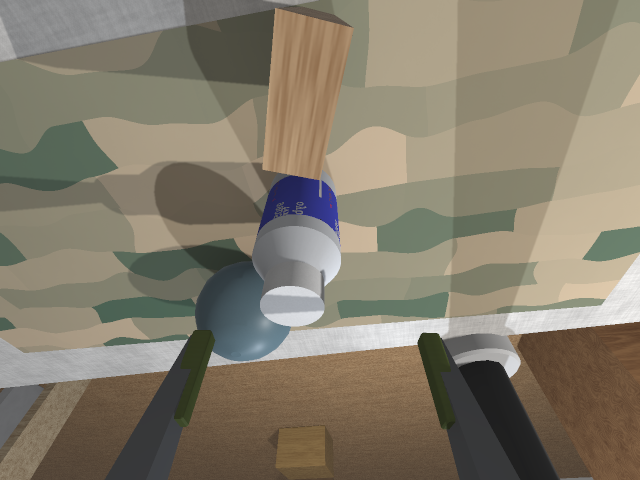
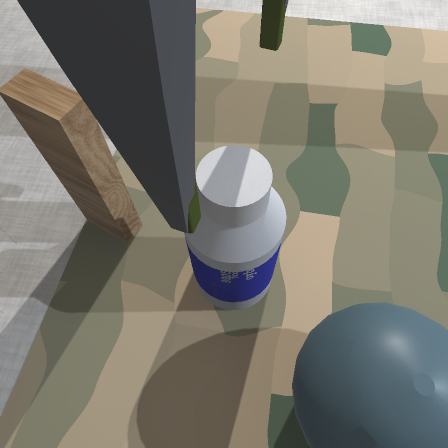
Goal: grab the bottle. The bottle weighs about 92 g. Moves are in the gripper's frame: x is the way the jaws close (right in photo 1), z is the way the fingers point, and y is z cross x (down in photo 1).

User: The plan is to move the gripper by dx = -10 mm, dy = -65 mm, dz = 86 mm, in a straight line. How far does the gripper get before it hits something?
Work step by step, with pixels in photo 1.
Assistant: Path of the gripper's tip: (316, 336) to (297, 96)
Height above the table: 112 mm to 26 mm
Nothing is in the way.
Answer: All the way
